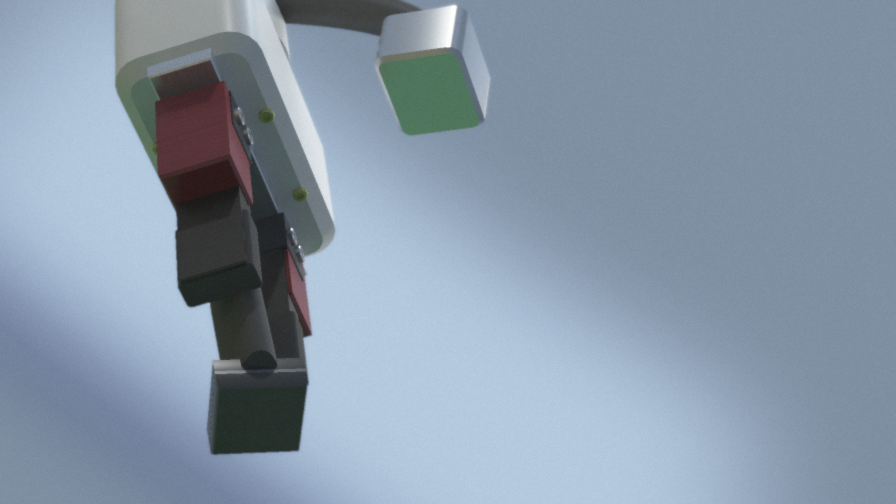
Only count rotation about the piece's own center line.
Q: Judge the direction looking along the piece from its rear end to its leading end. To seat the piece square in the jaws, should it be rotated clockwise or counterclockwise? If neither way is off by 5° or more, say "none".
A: Clockwise
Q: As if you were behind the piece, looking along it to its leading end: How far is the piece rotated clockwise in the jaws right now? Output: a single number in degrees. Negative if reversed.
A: -24.2
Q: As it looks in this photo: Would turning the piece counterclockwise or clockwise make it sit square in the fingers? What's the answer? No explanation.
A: Counterclockwise
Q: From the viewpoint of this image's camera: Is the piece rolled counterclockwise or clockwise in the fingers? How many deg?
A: Clockwise, 24.2°
